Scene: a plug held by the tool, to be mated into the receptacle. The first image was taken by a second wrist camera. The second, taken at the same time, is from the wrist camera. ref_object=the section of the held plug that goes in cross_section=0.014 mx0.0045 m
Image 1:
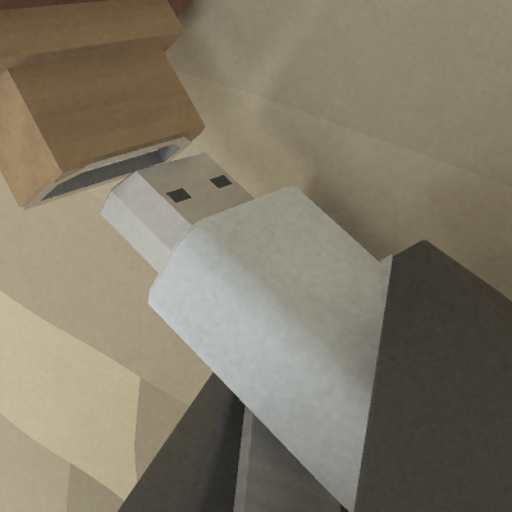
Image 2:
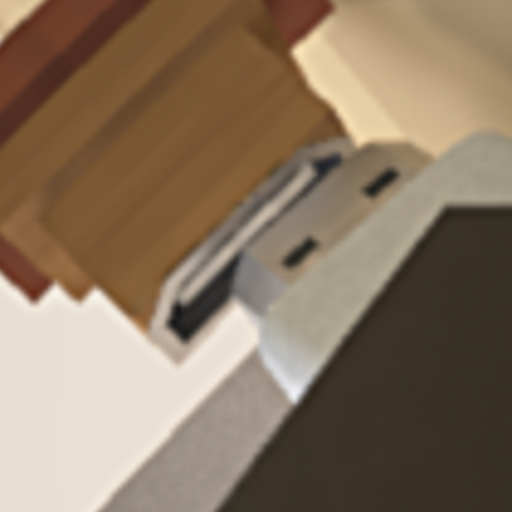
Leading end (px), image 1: [161, 177]
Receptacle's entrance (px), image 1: [120, 167]
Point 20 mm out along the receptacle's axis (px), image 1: [223, 359]
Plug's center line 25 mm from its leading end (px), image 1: [349, 359]
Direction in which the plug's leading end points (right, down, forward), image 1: [-0.73, -0.62, 0.30]
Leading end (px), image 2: [320, 218]
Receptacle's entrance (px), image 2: [254, 242]
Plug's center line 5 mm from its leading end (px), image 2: [364, 249]
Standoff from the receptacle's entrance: 2.2 mm
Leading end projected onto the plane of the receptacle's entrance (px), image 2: [297, 197]
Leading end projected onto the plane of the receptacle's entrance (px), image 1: [150, 157]
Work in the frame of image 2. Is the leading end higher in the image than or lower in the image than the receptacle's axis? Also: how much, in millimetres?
Higher, 3.7 mm
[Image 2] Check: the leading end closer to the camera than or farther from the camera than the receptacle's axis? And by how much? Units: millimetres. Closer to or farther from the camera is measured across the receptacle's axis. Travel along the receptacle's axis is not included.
Farther, 0.2 mm
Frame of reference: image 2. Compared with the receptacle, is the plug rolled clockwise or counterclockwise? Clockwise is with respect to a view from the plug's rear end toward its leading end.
Clockwise
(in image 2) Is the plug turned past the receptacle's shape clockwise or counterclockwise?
clockwise
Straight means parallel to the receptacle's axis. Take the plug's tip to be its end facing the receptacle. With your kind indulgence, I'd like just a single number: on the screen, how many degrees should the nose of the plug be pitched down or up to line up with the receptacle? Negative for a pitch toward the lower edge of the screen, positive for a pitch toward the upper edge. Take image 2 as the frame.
+4°
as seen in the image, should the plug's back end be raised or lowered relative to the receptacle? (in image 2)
it should be lowered.
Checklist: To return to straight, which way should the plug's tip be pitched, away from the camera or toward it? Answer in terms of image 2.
The tip should be pitched 21° toward the camera.
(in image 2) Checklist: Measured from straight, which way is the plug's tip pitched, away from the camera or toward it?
The tip is pitched 21° away from the camera.
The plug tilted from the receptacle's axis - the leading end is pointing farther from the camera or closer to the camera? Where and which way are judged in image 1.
Farther
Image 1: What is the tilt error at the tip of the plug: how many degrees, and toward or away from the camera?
15° away from the camera
